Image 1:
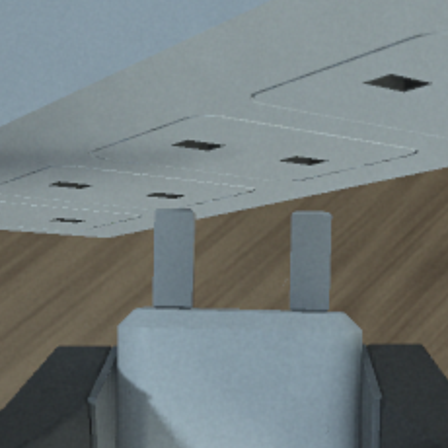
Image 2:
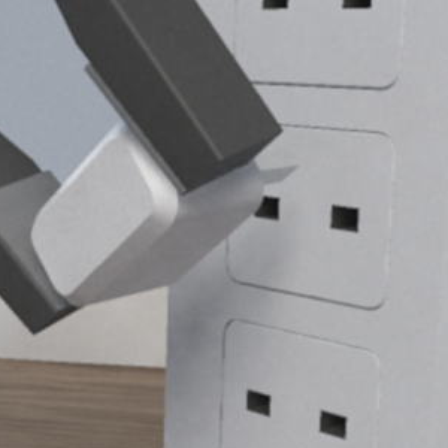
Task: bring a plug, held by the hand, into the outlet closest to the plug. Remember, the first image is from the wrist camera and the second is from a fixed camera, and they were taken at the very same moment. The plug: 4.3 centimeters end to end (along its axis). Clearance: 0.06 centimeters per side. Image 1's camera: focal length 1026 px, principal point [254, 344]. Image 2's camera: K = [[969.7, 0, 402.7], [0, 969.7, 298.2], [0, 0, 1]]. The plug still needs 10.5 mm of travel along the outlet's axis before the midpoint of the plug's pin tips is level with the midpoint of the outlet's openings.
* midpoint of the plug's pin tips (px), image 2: [255, 194]

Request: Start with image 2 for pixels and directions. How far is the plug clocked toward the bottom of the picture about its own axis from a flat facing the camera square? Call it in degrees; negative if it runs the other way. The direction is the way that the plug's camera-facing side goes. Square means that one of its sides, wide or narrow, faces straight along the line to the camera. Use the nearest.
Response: -25
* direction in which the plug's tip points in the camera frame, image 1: [0.02, -1.00, -0.06]
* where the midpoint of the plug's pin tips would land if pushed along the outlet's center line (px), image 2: [288, 193]
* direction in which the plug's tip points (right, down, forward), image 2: [0.55, -0.19, 0.81]
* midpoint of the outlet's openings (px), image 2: [304, 212]
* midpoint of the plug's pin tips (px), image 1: [243, 210]
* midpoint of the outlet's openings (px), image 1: [252, 153]
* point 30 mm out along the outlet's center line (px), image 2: [202, 219]
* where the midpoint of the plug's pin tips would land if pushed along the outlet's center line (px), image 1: [243, 146]
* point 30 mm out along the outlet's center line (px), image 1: [254, 332]

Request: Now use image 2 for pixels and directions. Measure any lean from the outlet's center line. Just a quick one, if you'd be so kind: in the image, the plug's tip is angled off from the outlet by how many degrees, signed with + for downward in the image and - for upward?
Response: -5°

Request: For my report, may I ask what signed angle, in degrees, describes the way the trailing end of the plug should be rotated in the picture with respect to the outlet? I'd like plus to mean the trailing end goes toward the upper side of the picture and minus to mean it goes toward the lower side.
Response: +5°

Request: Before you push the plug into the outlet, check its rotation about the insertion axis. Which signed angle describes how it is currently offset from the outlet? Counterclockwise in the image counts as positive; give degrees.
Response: +38°

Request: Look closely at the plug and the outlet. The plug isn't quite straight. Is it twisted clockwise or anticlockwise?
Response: anticlockwise

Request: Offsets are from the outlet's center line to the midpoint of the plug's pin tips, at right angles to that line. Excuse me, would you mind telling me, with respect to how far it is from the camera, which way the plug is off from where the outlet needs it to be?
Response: Too far from the camera

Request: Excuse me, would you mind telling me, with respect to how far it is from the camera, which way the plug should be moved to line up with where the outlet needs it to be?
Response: Nearer the camera
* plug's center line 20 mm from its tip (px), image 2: [185, 205]
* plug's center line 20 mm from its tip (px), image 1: [240, 334]
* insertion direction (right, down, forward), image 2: [0.57, -0.11, 0.82]

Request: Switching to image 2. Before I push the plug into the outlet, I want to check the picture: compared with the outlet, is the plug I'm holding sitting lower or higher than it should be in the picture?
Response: higher

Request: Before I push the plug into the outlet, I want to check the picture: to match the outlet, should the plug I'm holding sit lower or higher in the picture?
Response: lower

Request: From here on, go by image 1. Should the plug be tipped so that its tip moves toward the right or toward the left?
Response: Its tip should move toward the left.

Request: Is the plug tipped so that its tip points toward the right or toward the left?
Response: Its tip points toward the right.
